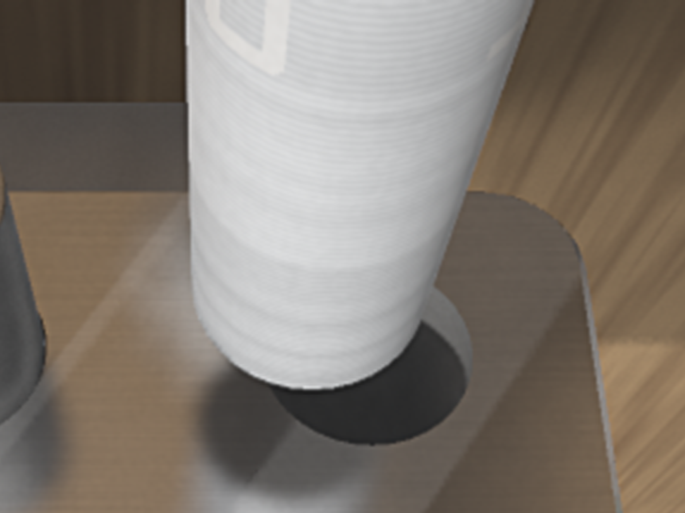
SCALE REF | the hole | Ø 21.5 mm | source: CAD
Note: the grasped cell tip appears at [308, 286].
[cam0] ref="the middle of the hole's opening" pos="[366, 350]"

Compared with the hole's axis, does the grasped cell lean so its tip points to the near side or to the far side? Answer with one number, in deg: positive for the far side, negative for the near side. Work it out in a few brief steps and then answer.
Tip at [308, 286]
20 mm back along its center line: [333, 130]
If it were straight, that would be at [332, 120]
The difference has a component of 9.5 px to the near side
At about 10.85 px/mm, that's 9.5 / 10.85 = 0.9 mm
Its back end leans asin(0.9 / 20) = 3° that way, so its tip points to the far side
=> 3

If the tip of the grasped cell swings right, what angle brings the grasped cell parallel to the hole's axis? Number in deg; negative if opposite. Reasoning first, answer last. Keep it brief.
Tip at [308, 286]
20 mm back along its center line: [333, 130]
If it were straight, that would be at [332, 120]
The difference has a component of 2.8 px right
At about 13.77 px/mm, that's 2.8 / 13.77 = 0.2 mm
Its back end leans asin(0.2 / 20) = 1° that way, so its tip points left
=> 1

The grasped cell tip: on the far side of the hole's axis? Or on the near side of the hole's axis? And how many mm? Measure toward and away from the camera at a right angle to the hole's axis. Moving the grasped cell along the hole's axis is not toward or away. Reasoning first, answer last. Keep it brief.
Tip at [308, 286], hole at [366, 350]
Gap along the axis ≈ 12.2 mm
Pushed straight in, it lands at [297, 360]
Its miss has a component of 21.4 px to the near side
Scale that way ≈ 8.52 px/mm
Offset = 21.4 / 8.52 = 2.5 mm
=> Near side, 2.5 mm
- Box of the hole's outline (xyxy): [261, 263, 472, 444]
